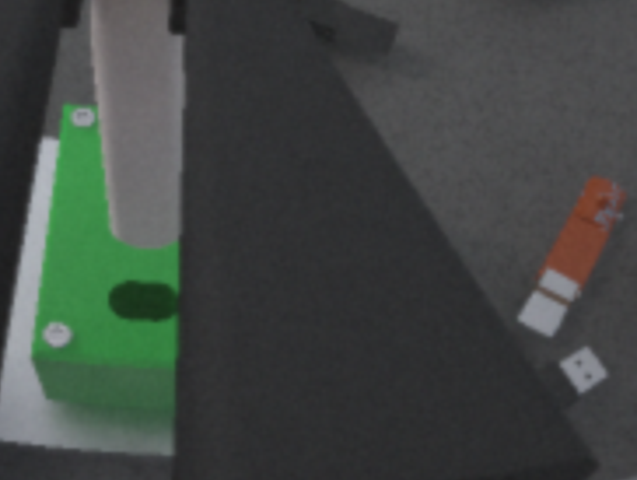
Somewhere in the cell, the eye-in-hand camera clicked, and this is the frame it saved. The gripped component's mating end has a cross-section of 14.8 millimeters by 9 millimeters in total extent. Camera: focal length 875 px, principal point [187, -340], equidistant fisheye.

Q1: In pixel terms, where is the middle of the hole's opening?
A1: [144, 301]
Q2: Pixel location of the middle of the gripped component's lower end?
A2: [149, 237]
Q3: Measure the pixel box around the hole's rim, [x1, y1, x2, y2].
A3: [108, 280, 179, 321]
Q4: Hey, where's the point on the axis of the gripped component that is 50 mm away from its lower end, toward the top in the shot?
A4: [138, 65]
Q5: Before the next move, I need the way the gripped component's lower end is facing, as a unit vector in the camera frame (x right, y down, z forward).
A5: [0.01, 0.96, 0.28]
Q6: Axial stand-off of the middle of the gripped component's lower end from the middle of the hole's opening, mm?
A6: Can't tell exactly at this size: about 15 to 37 mm. A closer look would help.
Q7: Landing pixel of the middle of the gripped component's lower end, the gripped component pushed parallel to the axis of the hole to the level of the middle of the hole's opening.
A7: [147, 281]
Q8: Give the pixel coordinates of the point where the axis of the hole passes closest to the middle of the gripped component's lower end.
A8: [145, 259]
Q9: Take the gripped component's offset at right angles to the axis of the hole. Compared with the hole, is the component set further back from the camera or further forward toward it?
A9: Further back
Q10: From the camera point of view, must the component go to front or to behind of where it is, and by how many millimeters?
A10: To front, 5.0 mm
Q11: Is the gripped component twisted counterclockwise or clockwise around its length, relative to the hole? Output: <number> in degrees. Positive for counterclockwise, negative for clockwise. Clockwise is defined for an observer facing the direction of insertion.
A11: 2
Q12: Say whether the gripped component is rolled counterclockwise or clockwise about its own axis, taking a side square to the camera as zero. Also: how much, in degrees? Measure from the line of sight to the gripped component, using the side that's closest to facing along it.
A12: clockwise, 4 degrees
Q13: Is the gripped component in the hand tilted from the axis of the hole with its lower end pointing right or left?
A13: right
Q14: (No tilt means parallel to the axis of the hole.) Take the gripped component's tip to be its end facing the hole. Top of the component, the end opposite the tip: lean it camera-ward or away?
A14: Camera-ward
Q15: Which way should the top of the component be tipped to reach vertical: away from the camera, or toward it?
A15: toward
